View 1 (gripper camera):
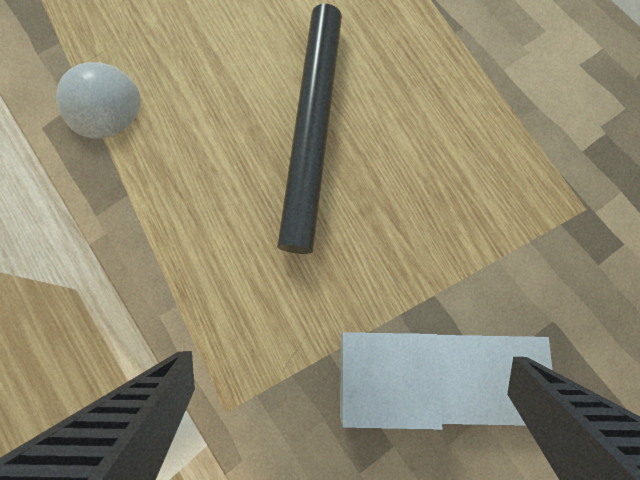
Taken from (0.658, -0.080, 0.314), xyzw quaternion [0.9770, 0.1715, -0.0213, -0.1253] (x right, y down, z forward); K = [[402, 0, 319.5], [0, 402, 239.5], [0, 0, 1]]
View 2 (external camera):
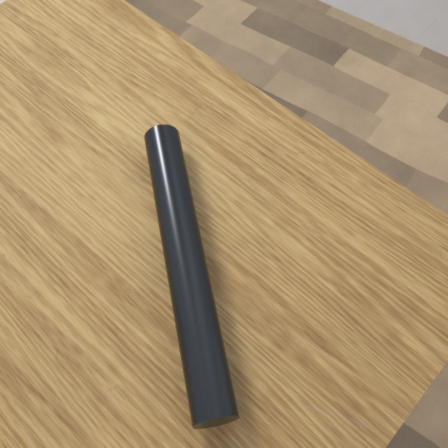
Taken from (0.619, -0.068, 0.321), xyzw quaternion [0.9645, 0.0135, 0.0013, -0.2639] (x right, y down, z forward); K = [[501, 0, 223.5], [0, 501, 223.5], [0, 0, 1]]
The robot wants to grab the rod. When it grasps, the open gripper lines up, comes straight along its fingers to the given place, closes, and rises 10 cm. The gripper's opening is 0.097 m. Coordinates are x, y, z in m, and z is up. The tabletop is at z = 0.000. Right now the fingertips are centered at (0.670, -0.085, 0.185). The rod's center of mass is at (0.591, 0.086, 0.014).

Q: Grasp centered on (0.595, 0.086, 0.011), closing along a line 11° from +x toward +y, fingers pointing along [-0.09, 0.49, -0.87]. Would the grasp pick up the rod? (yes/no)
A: yes
